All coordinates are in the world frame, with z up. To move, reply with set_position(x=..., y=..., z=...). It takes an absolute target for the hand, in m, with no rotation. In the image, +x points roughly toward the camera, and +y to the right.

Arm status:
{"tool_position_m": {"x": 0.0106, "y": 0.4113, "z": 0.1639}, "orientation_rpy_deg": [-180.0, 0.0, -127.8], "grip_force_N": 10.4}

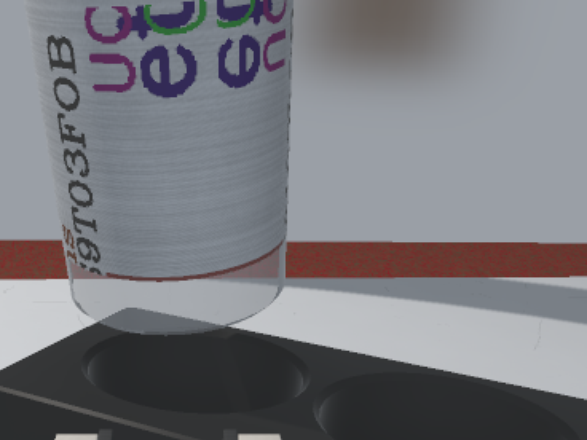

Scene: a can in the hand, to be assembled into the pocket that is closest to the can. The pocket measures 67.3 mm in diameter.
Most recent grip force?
10.4 N

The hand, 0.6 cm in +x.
set_position(x=0.0166, y=0.4113, z=0.1639)
